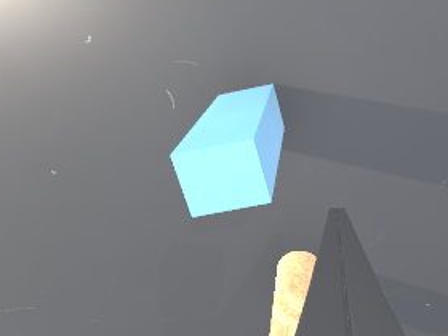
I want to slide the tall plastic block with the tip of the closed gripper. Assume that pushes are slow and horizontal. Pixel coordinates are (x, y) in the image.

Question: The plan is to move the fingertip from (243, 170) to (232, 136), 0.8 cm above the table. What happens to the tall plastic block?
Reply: It slides, and turns clockwise by about 20° (seen from above).

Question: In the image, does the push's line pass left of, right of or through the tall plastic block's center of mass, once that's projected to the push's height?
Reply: Left of it

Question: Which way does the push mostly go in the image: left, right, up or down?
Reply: up
